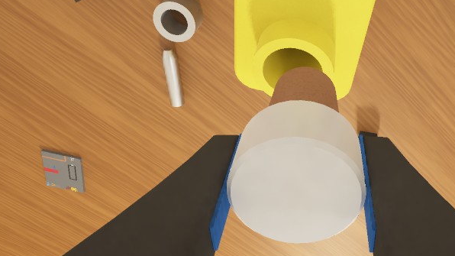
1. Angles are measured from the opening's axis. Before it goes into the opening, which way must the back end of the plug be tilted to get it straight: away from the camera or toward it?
The back end must be tilted 14.6° away from the camera.
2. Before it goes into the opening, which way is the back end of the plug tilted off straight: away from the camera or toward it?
The back end is tilted 14.6° toward the camera.
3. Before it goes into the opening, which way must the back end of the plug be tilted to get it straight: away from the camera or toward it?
The back end must be tilted 14.6° away from the camera.
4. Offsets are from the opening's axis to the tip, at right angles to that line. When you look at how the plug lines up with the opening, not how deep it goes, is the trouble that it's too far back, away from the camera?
No
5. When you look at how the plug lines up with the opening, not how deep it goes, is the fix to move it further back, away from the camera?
Yes
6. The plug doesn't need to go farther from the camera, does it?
Yes, it does.
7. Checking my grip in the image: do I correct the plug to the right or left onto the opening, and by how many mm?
Left, 5 mm
